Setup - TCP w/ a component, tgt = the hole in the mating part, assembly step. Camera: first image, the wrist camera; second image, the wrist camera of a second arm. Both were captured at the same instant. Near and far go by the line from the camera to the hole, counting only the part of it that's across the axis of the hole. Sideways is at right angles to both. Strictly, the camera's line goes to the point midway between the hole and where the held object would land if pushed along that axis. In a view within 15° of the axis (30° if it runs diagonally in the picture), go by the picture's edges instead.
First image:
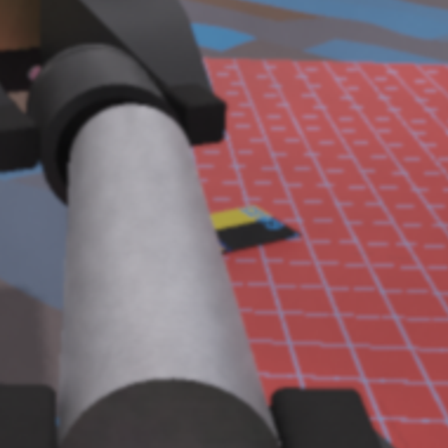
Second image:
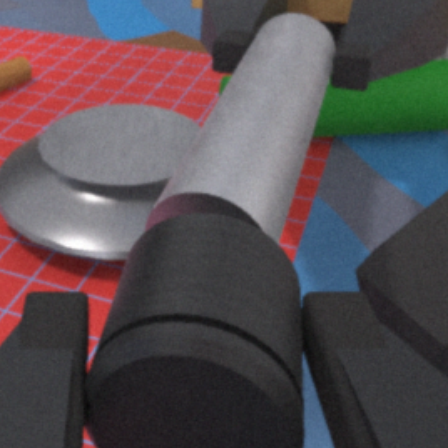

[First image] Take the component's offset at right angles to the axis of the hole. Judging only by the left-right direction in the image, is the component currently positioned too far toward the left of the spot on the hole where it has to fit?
No
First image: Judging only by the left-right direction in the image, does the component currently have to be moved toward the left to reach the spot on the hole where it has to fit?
Yes
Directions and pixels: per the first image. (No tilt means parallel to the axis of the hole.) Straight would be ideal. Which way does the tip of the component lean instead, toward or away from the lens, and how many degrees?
Away from the lens, 7°
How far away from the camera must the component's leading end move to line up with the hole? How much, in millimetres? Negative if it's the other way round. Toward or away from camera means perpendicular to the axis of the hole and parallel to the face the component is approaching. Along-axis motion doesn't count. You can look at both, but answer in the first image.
1
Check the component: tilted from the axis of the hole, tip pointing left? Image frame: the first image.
No
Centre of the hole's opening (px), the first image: [113, 153]
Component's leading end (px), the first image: [130, 163]
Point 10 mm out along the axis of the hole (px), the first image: [124, 175]
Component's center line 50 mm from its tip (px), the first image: [147, 302]
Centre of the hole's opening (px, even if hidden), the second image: [209, 288]
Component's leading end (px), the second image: [206, 248]
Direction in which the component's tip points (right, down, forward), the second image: [-0.37, 0.40, -0.84]
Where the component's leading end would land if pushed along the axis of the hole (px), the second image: [200, 279]
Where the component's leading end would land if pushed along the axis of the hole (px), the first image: [121, 145]
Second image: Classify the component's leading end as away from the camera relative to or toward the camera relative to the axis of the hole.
Toward
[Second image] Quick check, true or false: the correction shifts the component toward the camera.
False
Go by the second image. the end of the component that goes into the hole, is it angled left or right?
left
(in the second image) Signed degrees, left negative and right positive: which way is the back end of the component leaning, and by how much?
+9°
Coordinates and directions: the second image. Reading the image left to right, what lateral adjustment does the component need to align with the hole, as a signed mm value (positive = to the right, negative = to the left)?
+2 mm
